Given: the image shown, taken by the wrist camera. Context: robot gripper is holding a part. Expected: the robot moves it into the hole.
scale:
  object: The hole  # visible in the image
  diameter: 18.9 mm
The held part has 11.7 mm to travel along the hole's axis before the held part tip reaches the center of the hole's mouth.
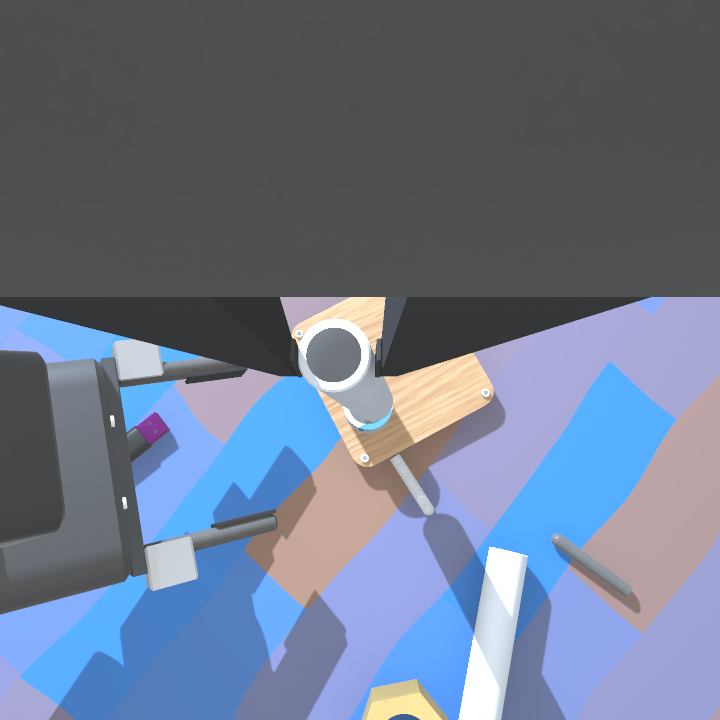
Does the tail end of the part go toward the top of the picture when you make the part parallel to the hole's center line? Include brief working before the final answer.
Bottom at (373, 401)
50 mm back along its center line: (363, 390)
If it were straight, that would be at (373, 382)
The difference has a component of 7.3 px toward the bottom of the picture
At about 2.56 px/mm, that's 7.3 / 2.56 = 2.9 mm
Its tail end leans asin(2.9 / 50) = 3° that way, so its bottom points toward the top of the picture
Answer: Yes
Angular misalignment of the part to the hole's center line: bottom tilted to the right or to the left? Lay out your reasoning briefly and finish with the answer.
Bottom at (373, 401)
50 mm back along its center line: (363, 390)
If it were straight, that would be at (373, 382)
The difference has a component of 10.2 px to the left
At about 2.59 px/mm, that's 10.2 / 2.59 = 3.9 mm
Its tail end leans asin(3.9 / 50) = 4° that way, so its bottom points to the right
Answer: Right
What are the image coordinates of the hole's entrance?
(368, 404)
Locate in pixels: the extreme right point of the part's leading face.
(393, 401)
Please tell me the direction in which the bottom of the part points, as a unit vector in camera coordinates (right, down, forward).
[0.09, 0.15, 0.98]
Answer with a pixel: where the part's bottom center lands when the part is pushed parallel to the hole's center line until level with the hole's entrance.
(372, 404)
